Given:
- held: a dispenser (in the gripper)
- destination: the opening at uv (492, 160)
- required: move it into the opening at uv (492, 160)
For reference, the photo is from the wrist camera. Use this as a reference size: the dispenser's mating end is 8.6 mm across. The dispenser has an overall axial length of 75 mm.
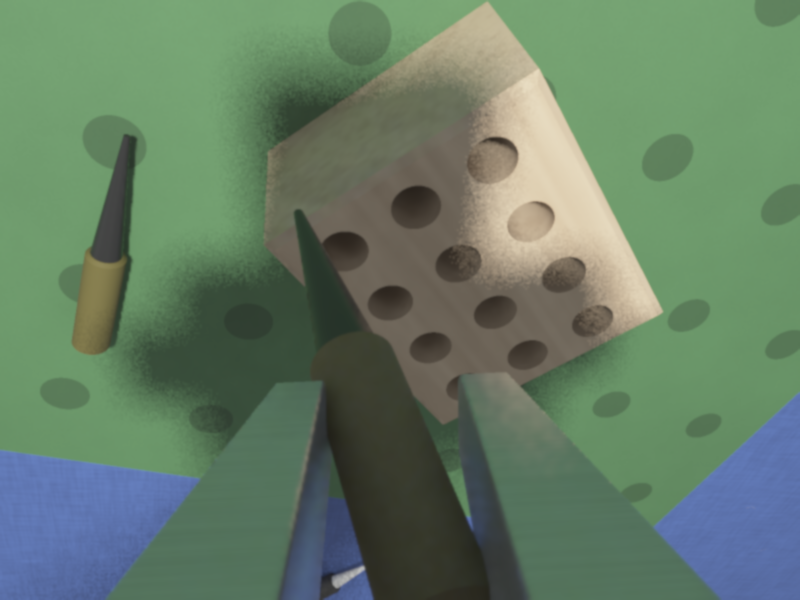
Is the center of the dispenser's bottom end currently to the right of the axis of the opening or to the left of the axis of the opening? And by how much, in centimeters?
3.8 cm left
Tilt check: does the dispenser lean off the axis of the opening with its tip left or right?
Left
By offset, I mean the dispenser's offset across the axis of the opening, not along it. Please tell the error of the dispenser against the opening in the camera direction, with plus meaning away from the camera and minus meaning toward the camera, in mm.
-15 mm
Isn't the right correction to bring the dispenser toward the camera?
No
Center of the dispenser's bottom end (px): (298, 213)
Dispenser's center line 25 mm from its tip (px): (329, 298)
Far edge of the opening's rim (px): (496, 182)
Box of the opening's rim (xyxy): [467, 136, 518, 183]
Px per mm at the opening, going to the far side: 4.1
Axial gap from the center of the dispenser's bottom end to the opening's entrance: 2.5 cm
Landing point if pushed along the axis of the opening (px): (297, 147)
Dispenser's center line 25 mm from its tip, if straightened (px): (300, 305)
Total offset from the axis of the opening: 4.1 cm
